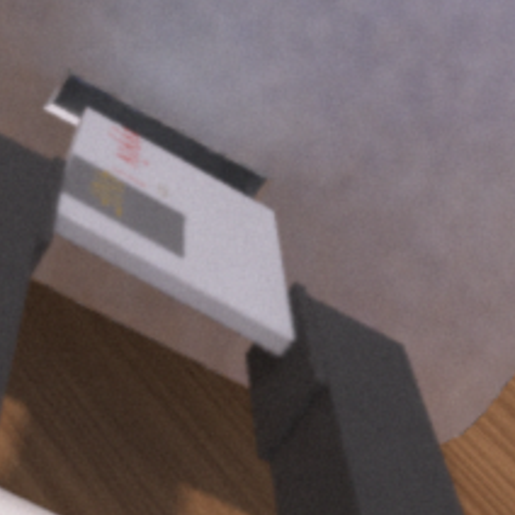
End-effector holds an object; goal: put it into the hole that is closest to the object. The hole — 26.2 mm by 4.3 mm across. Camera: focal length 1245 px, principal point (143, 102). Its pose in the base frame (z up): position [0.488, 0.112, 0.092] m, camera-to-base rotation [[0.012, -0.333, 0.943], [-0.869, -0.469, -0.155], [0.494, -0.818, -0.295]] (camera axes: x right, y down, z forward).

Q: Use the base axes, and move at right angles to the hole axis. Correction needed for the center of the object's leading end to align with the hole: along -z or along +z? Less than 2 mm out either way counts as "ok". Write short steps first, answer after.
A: Move right ≈ -1.7 mm, along [0.00, -0.86, 0.51]
Move farther from the camera ≈ -0.7 mm, along [0.00, -0.51, -0.86]
z: -1.7 × 0.51 + -0.7 × -0.86 = -0.3 mm
Answer: ok

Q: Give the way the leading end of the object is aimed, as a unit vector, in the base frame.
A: [1.00, -0.06, -0.04]

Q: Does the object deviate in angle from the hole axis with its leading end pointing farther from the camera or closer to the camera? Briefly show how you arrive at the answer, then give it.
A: Leading end at (176, 167)
30 mm back along its center line: (169, 274)
If it were straight, that would be at (180, 296)
The difference has a component of 21.5 px closer to the camera
At about 10.09 px/mm, that's 21.5 / 10.09 = 2.1 mm
Its rear end leans asin(2.1 / 30) = 4° that way, so its leading end points farther from the camera
Answer: Farther

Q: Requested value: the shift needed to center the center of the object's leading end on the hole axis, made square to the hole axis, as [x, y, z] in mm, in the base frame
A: [0.0, 1.8, -0.3]

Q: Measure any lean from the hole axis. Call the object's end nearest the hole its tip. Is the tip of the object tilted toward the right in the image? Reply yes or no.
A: yes

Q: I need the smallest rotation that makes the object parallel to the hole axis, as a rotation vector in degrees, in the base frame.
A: [0, -3, 4]

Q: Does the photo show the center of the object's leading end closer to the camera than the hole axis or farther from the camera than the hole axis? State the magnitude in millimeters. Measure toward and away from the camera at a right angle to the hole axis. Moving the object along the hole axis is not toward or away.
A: 0.7 mm farther

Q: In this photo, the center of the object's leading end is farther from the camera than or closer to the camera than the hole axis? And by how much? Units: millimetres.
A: 0.7 mm farther

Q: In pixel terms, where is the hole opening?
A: (160, 144)

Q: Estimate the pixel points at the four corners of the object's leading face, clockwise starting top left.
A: (87, 106), (273, 211), (263, 226), (78, 122)

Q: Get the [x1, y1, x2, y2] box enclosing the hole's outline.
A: [51, 74, 267, 210]

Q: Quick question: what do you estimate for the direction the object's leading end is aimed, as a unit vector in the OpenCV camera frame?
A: [0.05, -0.27, 0.96]

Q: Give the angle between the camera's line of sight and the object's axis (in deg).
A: 18

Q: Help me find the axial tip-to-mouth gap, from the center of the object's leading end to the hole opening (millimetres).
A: 5.5

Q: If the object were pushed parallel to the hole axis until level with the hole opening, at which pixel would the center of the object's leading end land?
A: (175, 149)
